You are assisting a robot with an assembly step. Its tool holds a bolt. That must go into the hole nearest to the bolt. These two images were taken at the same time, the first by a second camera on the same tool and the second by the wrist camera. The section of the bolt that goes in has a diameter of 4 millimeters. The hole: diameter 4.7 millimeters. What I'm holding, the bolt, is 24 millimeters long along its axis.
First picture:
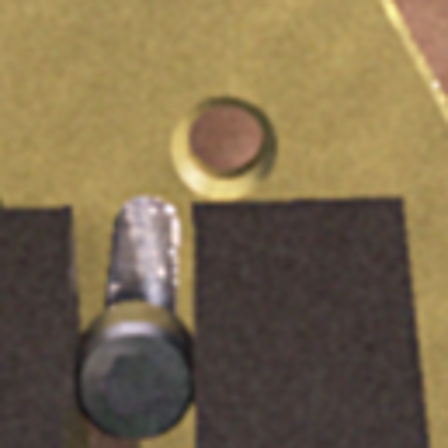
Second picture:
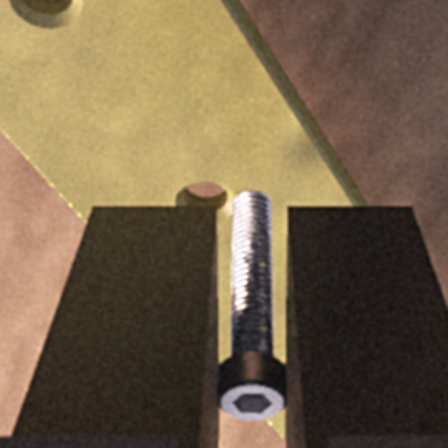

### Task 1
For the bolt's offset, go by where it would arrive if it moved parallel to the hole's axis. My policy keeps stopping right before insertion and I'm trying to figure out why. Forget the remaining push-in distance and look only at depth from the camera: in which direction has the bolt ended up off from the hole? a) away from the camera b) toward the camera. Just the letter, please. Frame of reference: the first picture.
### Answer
a
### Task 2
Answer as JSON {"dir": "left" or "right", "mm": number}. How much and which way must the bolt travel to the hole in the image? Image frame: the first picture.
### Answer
{"dir": "right", "mm": 4.7}
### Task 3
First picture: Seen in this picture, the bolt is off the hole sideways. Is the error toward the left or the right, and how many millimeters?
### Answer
Toward the left, 4.7 mm
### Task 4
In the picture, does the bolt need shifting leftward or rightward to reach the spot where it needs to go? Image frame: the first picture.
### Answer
It needs shifting rightward.
